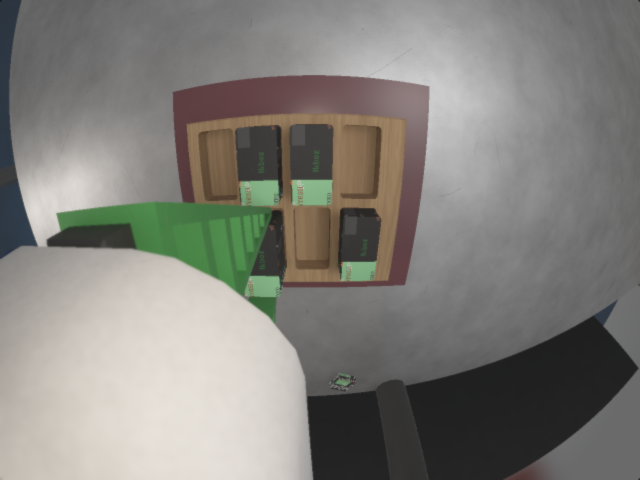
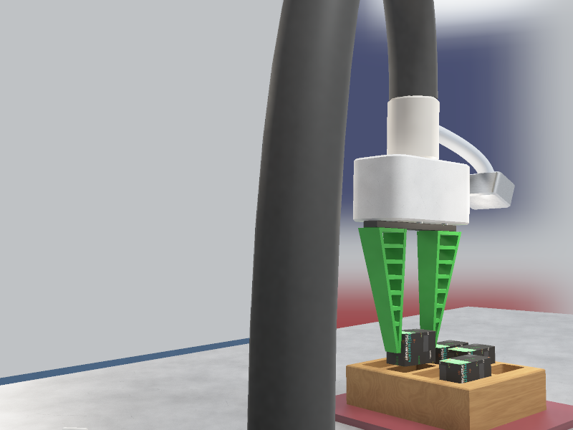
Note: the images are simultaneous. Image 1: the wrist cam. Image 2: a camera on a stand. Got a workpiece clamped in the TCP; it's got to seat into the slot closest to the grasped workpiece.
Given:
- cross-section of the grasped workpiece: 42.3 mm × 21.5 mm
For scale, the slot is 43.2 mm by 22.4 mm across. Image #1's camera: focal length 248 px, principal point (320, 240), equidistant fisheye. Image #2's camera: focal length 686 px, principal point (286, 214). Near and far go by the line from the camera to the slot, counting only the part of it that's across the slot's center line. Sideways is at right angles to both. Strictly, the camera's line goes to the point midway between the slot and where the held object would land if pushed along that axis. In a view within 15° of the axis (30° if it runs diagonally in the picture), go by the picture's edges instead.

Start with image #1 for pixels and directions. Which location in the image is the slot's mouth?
(268, 240)
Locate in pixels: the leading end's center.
(267, 243)
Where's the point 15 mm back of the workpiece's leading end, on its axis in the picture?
(262, 253)
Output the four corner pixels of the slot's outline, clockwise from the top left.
(247, 208), (283, 207), (287, 269), (255, 269)
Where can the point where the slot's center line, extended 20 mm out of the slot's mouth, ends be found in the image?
(262, 255)
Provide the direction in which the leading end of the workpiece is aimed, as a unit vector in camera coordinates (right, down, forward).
[-0.02, -0.39, 0.92]
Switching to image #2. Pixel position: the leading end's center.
(411, 362)
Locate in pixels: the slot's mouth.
(411, 367)
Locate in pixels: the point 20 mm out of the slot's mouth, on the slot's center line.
(410, 344)
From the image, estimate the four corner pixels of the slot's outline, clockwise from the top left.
(384, 369), (416, 362), (437, 365), (404, 373)
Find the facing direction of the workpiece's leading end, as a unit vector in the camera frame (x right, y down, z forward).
[-0.02, 1.00, -0.05]
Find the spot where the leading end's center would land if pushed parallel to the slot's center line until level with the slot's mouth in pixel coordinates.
(411, 367)
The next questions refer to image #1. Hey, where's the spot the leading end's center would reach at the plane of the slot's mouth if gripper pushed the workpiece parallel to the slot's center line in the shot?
(268, 240)
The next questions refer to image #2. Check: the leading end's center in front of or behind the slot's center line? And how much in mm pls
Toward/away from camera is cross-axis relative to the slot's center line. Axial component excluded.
0.0 mm
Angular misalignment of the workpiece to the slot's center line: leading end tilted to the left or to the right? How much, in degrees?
2° left
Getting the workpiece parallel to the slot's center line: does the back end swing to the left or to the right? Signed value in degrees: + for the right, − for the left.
-2
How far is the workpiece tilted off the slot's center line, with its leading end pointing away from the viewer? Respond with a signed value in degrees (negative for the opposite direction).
-2
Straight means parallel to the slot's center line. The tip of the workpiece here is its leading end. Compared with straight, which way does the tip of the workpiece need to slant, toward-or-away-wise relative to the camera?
Away from the camera
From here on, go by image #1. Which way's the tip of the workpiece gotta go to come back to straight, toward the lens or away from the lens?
Toward
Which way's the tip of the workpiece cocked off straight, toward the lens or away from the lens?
Away
